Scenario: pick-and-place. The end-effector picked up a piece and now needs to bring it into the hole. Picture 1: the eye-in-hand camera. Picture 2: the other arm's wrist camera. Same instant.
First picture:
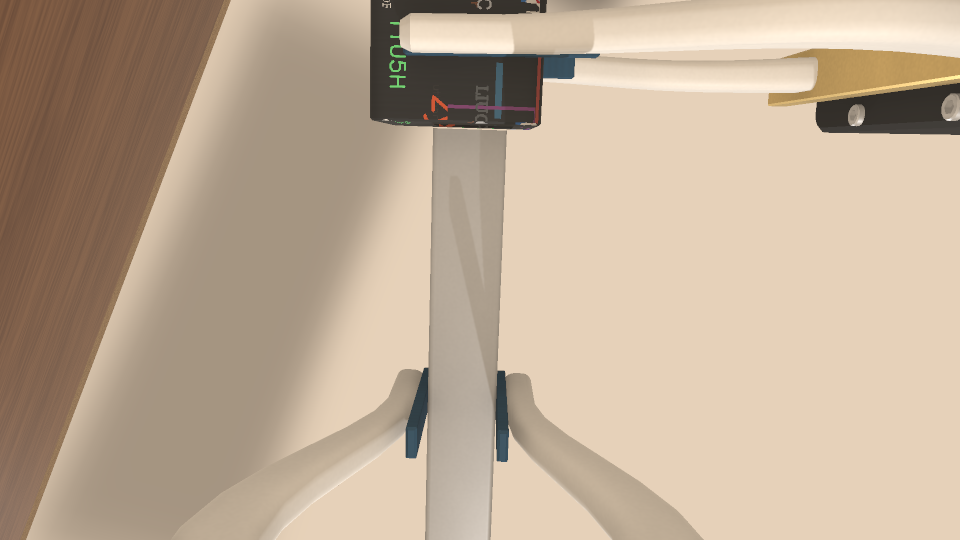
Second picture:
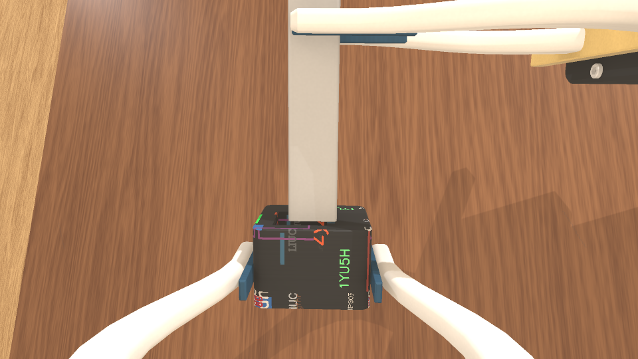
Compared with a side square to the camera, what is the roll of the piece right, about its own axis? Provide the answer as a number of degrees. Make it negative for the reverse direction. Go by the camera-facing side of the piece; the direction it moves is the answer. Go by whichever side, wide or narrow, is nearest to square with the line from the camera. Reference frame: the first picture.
-2
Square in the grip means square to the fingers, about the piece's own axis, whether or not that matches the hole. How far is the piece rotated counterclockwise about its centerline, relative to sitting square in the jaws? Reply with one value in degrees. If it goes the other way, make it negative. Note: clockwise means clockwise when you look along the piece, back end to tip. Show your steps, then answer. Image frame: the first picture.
Across its tip, its midline runs from (435, 129) to (506, 131)
Square in the fingers, that would run from (435, 129) to (506, 131)
So it's rolled about 0°
=> 0
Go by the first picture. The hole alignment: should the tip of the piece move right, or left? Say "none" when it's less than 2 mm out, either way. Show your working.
Tip at (470, 130), hole at (474, 126)
Gap along the axis ≈ 0.9 mm
Pushed straight in, it lands at (471, 125)
Its miss has a component of 3.2 px left
Scale that way ≈ 4.66 px/mm
Offset = 3.2 / 4.66 = 0.7 mm
=> none
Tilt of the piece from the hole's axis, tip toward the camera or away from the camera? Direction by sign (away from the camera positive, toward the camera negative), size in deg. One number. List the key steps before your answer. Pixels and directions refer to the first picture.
If it were straight, the piece would be seen about 89° from end-on
It's seen about 89° from end-on
Its back end leans 89 - 89 = 0°
=> 0
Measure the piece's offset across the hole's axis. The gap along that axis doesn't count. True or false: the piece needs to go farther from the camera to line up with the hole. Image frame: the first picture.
True
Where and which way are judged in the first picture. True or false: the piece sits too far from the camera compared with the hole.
False
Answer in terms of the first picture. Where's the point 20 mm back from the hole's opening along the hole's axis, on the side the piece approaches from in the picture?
(471, 218)
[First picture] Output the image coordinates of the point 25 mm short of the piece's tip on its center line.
(467, 246)
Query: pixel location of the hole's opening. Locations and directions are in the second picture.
(301, 218)
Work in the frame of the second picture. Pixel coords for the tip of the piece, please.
(313, 215)
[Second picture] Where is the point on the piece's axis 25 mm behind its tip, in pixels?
(313, 138)
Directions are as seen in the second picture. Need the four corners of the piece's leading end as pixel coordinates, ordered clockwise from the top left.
(292, 209), (336, 210), (336, 221), (288, 221)
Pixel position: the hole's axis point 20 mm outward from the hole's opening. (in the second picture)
(301, 157)
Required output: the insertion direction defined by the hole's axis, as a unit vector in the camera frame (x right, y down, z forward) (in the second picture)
[-0.01, 0.98, 0.18]
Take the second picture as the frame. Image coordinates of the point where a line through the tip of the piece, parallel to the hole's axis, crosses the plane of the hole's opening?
(313, 218)
